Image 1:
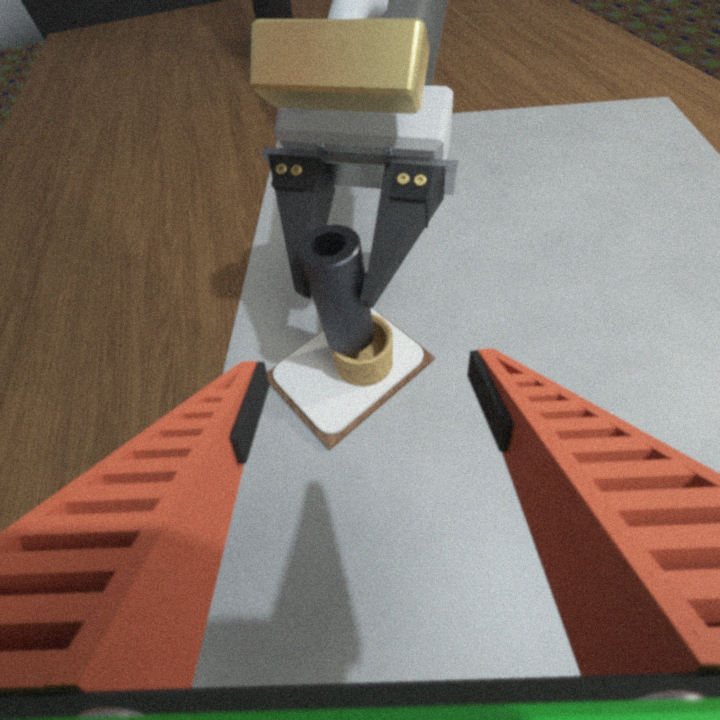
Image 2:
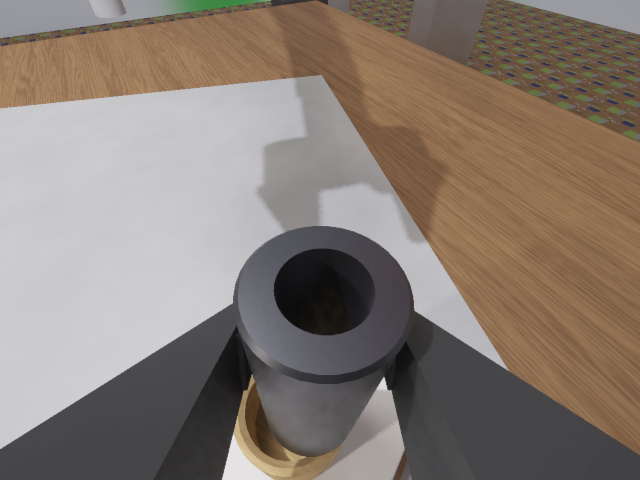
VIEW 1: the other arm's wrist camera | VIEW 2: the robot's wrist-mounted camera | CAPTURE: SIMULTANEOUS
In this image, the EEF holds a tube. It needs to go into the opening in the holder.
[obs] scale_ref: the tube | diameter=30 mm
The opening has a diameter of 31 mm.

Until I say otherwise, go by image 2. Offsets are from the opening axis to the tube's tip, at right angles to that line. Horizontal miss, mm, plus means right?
6.8 mm
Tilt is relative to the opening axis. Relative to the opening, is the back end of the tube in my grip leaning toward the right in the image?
Yes
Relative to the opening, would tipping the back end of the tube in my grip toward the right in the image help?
No
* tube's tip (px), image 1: x=350, y=334
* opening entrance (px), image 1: x=361, y=337
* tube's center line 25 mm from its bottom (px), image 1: x=343, y=307
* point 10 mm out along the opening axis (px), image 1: x=359, y=327
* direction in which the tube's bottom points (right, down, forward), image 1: [0.13, 0.55, 0.83]
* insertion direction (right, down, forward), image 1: [0.08, 0.54, 0.84]
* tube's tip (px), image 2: x=311, y=402
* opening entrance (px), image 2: x=290, y=404
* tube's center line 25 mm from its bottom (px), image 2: x=314, y=377
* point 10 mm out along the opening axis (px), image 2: x=288, y=395
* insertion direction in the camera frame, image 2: [0.00, 0.66, 0.75]
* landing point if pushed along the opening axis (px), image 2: x=311, y=403
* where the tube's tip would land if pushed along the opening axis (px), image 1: x=350, y=335
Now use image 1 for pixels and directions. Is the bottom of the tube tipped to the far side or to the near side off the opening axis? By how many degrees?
1° to the near side
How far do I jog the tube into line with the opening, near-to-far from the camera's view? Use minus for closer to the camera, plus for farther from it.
-2.3 mm
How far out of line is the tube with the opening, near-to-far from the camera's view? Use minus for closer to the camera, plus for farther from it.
+2.3 mm
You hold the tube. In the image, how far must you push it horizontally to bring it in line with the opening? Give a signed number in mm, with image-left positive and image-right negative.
-6.4 mm
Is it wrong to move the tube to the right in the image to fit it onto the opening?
No
